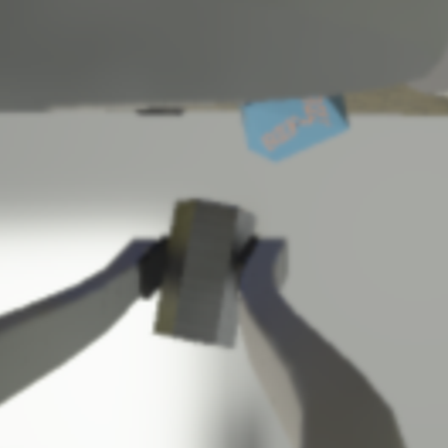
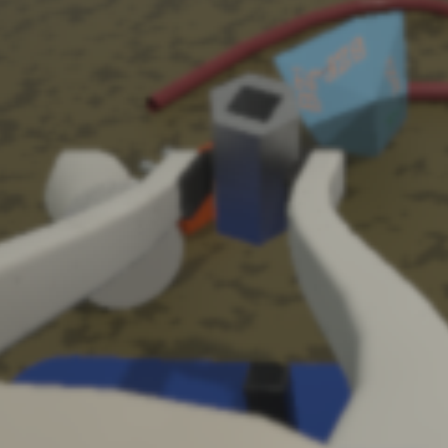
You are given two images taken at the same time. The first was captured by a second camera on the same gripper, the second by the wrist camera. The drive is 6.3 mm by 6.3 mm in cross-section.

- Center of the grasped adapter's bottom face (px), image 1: [216, 207]
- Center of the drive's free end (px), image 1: [160, 115]
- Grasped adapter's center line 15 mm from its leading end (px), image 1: [200, 296]
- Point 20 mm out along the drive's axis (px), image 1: [161, 252]
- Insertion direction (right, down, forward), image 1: [0.00, -1.00, -0.06]
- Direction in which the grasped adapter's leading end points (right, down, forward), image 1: [0.15, -0.98, 0.16]
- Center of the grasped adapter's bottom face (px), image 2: [253, 215]
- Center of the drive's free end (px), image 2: [266, 373]
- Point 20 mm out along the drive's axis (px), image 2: [249, 262]
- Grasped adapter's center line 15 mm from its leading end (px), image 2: [253, 143]
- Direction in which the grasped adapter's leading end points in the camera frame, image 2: [-0.15, 0.74, 0.65]
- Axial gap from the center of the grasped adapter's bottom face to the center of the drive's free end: 14.2 mm
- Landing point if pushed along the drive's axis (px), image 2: [263, 288]
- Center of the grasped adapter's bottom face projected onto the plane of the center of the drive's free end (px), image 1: [216, 122]
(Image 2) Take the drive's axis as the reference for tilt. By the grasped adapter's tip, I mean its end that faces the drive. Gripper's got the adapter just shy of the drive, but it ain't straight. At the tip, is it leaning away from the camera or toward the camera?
Away
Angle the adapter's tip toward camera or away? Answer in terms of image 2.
toward
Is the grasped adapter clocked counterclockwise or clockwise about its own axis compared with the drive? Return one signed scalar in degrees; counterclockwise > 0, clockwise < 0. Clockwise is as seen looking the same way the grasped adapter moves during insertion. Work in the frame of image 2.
-13.3
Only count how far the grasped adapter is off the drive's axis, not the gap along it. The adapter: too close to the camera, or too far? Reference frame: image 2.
Too far
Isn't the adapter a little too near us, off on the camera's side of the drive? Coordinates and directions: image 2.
No
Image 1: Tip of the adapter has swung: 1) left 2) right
2
